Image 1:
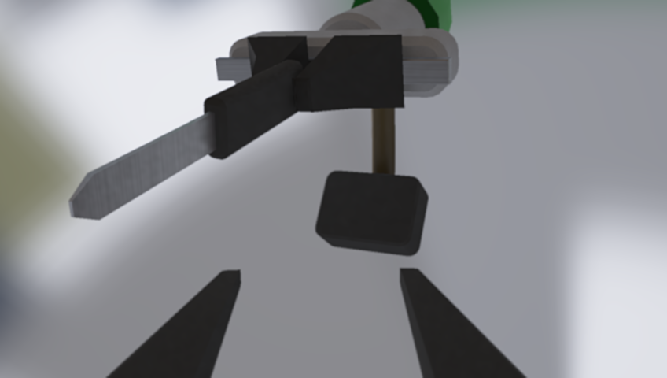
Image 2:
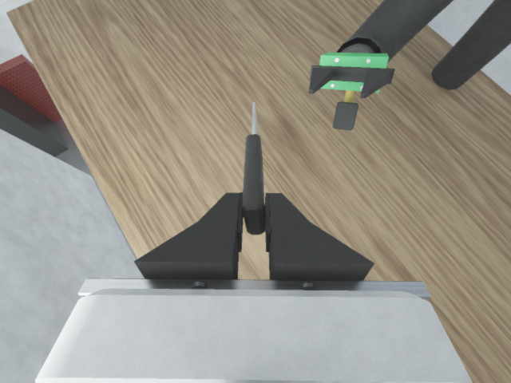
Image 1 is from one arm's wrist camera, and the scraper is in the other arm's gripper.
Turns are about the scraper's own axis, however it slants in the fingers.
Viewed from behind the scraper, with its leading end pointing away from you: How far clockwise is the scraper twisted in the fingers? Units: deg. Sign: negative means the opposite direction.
-6.7
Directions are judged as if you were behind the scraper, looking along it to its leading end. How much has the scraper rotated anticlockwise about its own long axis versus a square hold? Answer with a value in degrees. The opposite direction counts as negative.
6.7
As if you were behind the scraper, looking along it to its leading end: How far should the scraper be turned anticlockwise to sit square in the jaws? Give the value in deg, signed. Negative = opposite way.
-6.7
